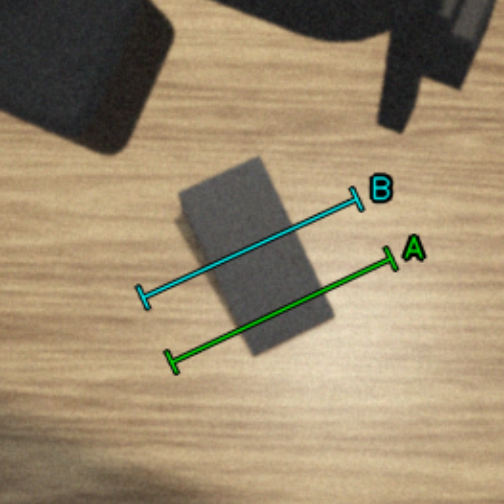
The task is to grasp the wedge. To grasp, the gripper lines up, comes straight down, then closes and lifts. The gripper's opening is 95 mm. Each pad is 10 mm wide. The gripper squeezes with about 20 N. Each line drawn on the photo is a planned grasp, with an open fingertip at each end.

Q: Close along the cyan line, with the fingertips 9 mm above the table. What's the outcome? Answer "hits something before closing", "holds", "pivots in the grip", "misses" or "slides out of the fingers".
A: holds
